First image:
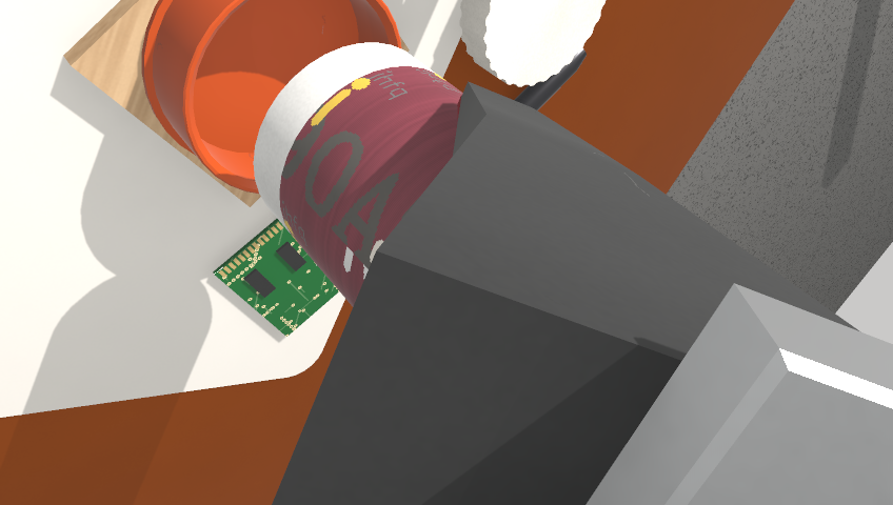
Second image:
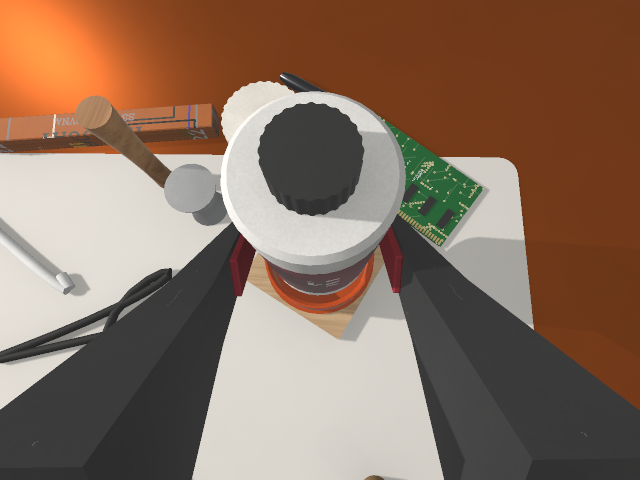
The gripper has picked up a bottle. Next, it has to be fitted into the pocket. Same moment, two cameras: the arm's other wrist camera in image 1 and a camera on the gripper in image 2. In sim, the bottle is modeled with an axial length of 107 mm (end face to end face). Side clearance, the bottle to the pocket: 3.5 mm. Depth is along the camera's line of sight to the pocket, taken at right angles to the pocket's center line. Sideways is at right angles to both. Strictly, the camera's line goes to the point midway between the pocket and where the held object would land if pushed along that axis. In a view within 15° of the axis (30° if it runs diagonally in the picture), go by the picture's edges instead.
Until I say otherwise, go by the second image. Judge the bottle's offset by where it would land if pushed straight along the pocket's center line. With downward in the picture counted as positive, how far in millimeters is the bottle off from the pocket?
+1.3 mm
